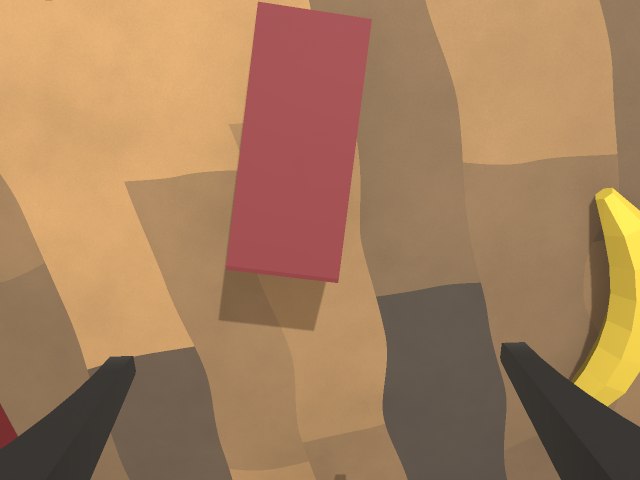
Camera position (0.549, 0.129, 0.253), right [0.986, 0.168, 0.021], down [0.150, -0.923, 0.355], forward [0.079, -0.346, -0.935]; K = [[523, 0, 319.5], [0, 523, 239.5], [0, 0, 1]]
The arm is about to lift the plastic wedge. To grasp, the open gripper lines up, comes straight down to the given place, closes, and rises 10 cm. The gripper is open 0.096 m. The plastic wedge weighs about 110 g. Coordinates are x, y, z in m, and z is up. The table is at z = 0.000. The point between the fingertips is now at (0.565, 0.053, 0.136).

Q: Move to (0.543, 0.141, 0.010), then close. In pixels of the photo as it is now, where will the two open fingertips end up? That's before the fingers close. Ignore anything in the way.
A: (184, 11) and (409, 5)

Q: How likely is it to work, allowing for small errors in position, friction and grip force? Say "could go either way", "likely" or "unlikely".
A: unlikely

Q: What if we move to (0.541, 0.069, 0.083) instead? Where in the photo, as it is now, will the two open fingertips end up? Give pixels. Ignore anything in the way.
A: (116, 226) and (396, 216)

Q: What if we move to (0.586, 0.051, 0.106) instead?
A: (232, 323) and (532, 313)
